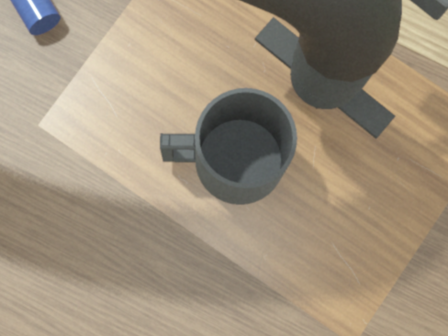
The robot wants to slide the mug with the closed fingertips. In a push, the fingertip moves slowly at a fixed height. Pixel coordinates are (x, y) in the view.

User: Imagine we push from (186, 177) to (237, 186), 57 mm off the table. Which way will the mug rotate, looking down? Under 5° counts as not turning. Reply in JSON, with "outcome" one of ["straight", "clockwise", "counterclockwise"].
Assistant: {"outcome": "counterclockwise"}
